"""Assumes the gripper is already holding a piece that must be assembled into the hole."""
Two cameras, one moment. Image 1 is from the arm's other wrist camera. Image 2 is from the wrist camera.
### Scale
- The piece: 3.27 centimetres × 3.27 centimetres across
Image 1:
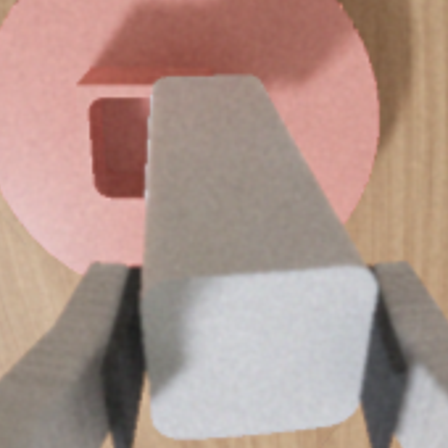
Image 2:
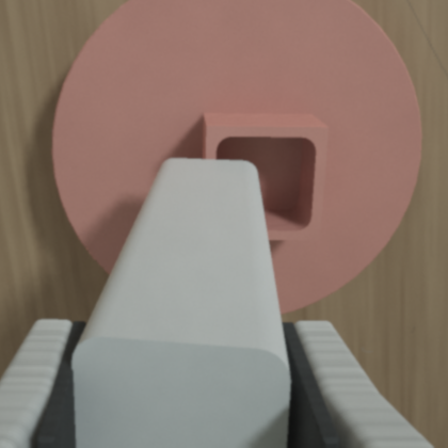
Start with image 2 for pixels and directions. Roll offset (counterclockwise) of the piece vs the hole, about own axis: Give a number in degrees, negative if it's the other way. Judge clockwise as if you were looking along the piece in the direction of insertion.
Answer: 0

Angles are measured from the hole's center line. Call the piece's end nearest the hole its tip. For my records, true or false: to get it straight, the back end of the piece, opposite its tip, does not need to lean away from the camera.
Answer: False

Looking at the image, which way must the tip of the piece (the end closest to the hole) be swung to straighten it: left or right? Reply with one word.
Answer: left

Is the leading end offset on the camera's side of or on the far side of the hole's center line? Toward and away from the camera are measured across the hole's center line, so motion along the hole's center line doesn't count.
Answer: far side
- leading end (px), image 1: [208, 129]
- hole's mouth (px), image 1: [144, 150]
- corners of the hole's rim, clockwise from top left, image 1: [87, 96], [199, 97], [200, 199], [94, 197]
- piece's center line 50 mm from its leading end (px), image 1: [225, 209]
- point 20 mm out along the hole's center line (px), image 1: [136, 177]
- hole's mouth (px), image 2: [264, 184]
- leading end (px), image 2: [207, 206]
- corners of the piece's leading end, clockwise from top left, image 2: [159, 157], [258, 161], [254, 253], [159, 248]
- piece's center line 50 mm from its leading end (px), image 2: [198, 278]
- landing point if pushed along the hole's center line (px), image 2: [207, 204]
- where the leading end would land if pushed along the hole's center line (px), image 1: [208, 127]

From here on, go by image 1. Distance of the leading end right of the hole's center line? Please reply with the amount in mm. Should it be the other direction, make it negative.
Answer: 17.3

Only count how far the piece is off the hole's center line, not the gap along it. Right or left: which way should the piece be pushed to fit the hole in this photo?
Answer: It should be pushed to the left.
